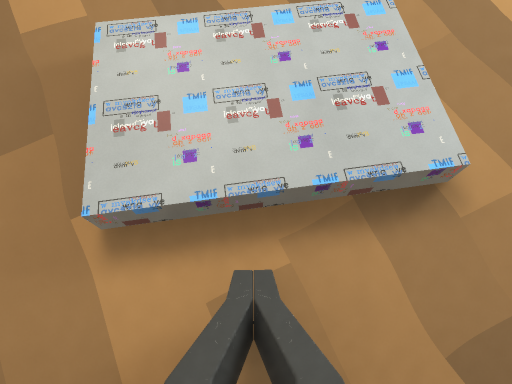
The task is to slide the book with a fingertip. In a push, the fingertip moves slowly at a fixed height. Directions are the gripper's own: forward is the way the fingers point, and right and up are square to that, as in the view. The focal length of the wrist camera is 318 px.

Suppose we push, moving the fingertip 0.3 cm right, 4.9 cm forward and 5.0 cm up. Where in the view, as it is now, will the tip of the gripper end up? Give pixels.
(257, 150)

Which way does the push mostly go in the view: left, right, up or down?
up

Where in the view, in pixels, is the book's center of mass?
(262, 98)

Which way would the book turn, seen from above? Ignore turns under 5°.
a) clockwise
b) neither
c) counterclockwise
b

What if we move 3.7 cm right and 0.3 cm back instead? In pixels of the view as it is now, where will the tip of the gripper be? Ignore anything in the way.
(339, 293)
